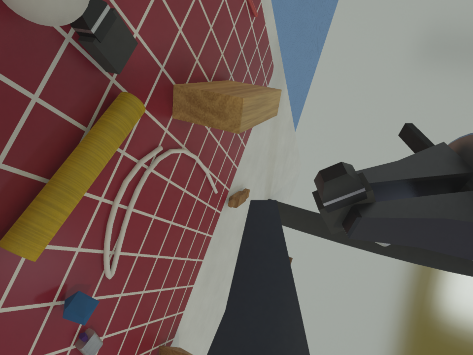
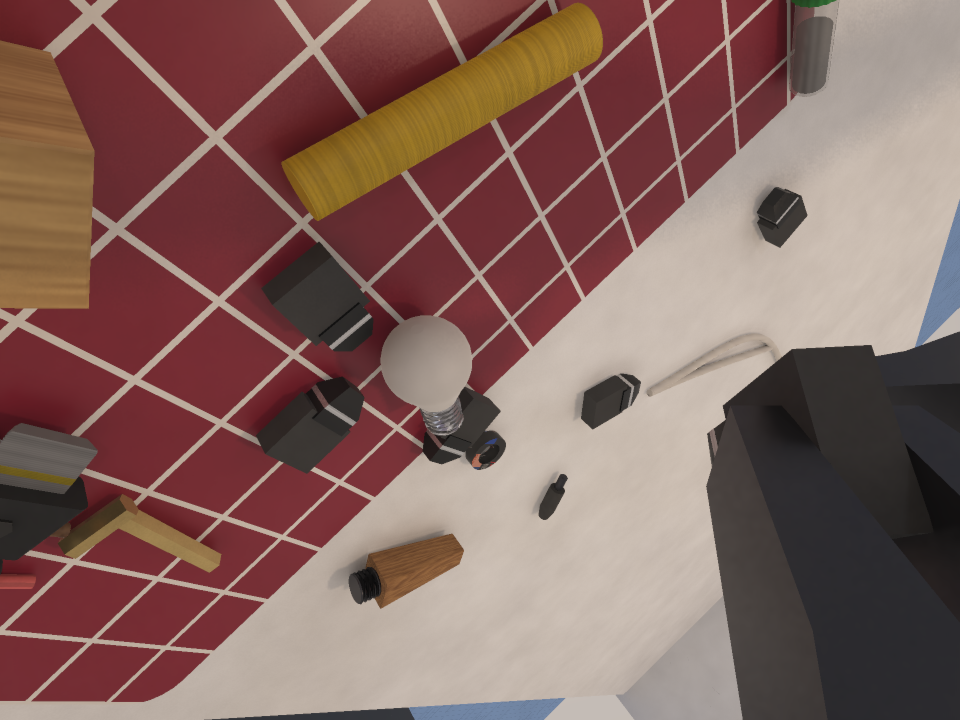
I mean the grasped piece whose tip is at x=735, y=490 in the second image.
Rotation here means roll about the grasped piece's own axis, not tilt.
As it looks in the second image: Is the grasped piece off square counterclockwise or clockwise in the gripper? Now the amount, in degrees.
Counterclockwise, 3 deg
